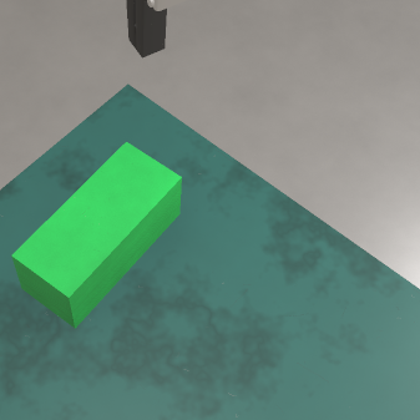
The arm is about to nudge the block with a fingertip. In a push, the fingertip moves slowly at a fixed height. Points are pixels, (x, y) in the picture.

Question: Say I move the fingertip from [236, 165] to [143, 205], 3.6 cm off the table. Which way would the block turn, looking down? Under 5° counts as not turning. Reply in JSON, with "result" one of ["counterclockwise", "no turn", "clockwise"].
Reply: {"result": "no turn"}
